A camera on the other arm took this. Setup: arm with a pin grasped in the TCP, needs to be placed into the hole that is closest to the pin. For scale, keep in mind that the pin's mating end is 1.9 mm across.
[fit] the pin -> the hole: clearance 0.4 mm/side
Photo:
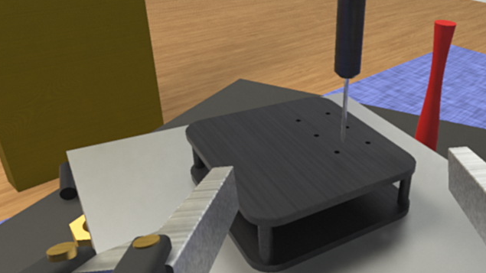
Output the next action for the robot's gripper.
Shift the pin 2 mm left and 1 mm toward the camera. Then slide it straight in.
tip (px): x=342, y=143
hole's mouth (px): x=336, y=152
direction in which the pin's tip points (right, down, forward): [-0.08, 0.88, 0.48]
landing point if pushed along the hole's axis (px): x=342, y=151
